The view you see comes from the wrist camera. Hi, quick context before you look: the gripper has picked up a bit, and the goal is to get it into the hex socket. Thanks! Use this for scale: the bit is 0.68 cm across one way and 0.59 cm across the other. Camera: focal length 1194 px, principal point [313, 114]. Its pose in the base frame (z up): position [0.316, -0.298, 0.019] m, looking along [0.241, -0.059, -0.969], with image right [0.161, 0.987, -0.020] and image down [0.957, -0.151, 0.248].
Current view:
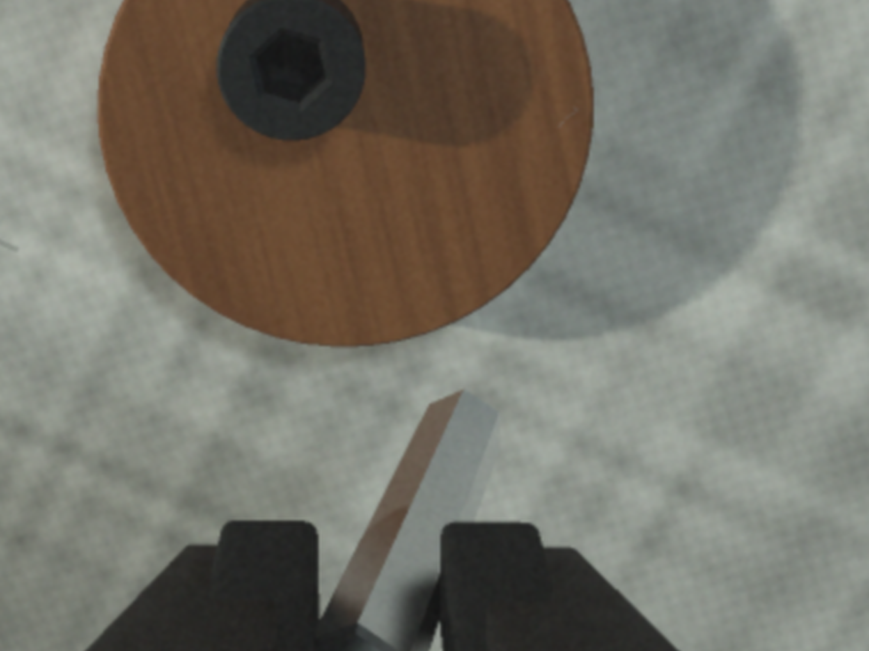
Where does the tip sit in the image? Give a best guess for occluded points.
[464, 424]

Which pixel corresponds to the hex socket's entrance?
[290, 69]

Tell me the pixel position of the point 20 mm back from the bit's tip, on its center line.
[409, 555]

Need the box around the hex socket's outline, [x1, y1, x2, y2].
[256, 35, 325, 103]

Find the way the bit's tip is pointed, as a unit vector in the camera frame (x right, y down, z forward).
[0.30, -0.20, 0.93]

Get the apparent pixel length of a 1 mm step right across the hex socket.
10.1

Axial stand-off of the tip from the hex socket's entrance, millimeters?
Unclear when looking along the axis: roughly 16 to 29 mm. A look from the side would settle it.

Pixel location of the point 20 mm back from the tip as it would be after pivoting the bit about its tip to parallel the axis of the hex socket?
[495, 573]

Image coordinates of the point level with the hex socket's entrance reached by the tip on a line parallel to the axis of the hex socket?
[439, 303]

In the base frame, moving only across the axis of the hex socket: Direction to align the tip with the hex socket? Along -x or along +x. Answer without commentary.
-x

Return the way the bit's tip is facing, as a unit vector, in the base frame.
[0.08, 0.28, -0.96]

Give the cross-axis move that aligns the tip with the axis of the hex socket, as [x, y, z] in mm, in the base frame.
[-27.0, -11.2, 0.0]

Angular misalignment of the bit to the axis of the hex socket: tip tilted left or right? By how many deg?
16° right

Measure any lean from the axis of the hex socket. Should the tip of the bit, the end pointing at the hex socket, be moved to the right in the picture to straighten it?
No

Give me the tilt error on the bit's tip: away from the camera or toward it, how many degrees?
Away from the camera, 4°

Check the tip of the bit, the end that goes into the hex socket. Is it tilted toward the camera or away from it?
Away from it

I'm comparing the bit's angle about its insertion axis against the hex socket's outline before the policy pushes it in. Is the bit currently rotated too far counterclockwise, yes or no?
No.

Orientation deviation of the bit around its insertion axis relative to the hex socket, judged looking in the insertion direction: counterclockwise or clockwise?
clockwise

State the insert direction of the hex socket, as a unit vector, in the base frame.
[0.00, 0.00, -1.00]

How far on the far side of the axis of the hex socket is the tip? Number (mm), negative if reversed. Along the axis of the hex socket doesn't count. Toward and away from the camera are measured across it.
+26.0
